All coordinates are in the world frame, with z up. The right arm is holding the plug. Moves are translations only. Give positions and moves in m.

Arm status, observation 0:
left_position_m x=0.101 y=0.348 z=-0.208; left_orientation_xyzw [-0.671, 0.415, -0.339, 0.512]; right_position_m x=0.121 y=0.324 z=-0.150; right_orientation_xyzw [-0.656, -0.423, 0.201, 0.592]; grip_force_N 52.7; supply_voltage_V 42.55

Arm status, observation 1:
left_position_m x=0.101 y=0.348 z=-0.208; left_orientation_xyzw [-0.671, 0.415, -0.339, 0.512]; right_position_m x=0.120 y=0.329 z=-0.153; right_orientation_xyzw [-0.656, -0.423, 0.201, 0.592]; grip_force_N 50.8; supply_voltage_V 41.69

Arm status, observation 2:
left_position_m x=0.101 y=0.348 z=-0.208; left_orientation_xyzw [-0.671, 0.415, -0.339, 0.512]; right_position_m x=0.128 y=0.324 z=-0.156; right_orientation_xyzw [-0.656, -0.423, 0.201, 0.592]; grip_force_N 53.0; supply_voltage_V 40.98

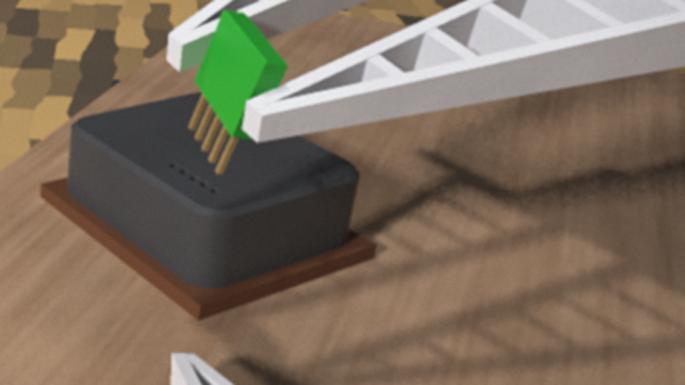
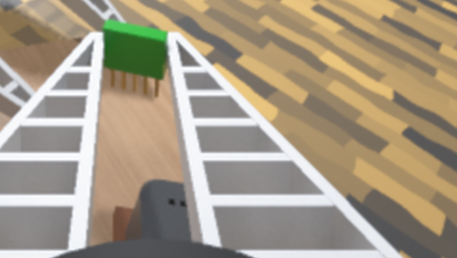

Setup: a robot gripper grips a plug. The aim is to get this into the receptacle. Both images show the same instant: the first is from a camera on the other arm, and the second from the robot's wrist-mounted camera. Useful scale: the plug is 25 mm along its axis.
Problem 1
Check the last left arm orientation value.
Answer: [-0.671, 0.415, -0.339, 0.512]
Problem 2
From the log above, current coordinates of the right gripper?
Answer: x=0.128 y=0.324 z=-0.156
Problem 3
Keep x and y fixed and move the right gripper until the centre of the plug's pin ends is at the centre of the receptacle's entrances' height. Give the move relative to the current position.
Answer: x=0.000 y=0.000 z=-0.021
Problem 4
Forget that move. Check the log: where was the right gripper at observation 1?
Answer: x=0.120 y=0.329 z=-0.153
